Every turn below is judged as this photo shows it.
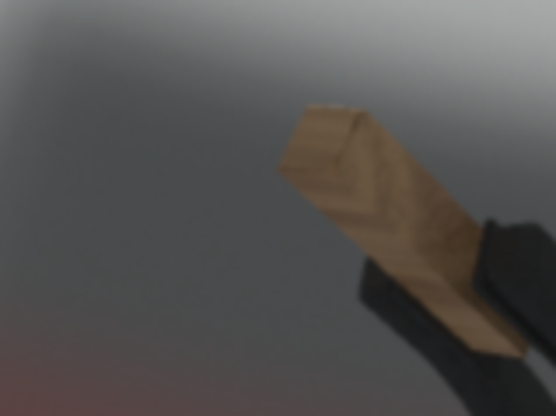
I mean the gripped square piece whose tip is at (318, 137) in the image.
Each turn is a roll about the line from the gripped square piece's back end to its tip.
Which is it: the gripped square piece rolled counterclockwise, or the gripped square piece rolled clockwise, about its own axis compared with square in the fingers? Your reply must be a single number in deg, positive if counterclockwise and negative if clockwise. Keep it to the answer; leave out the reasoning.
-14
